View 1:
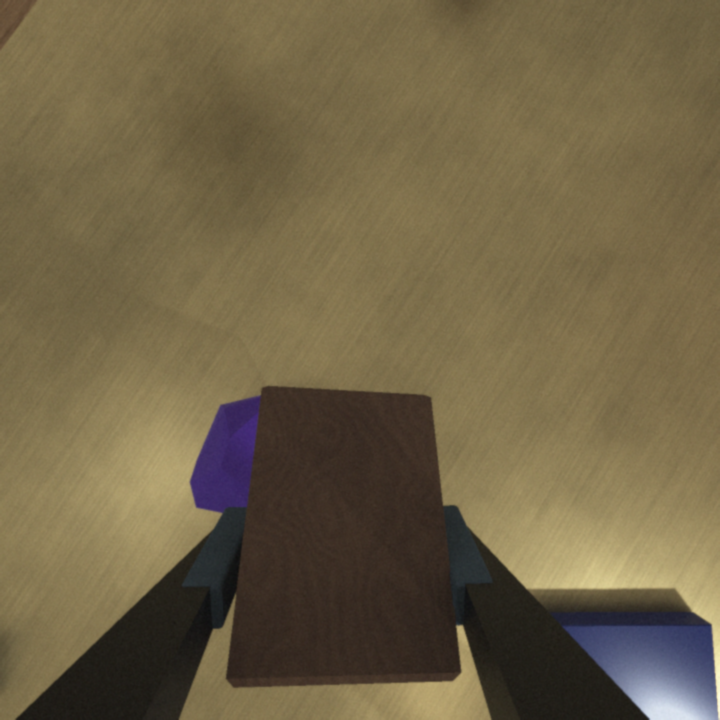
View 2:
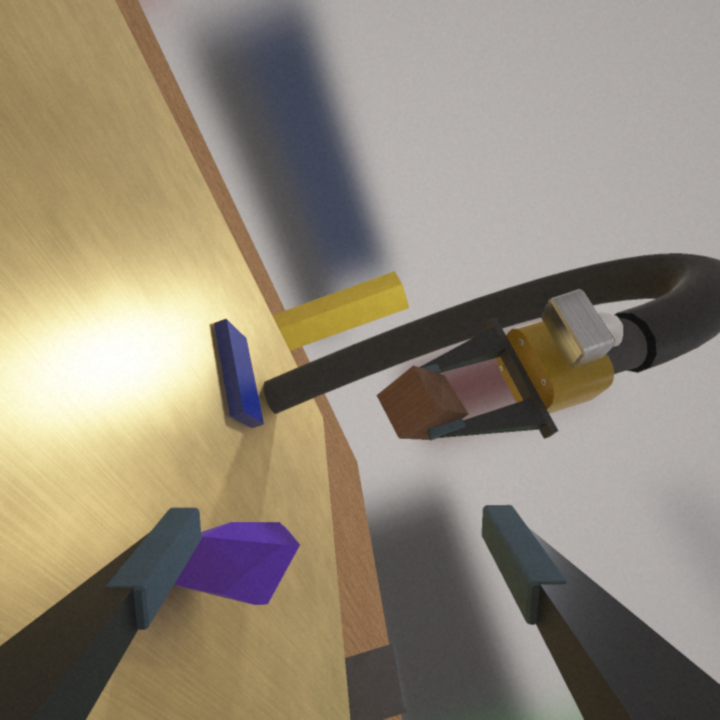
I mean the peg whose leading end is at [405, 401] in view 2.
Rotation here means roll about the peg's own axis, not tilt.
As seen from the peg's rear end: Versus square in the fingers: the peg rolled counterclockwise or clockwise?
clockwise
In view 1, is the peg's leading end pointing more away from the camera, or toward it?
away
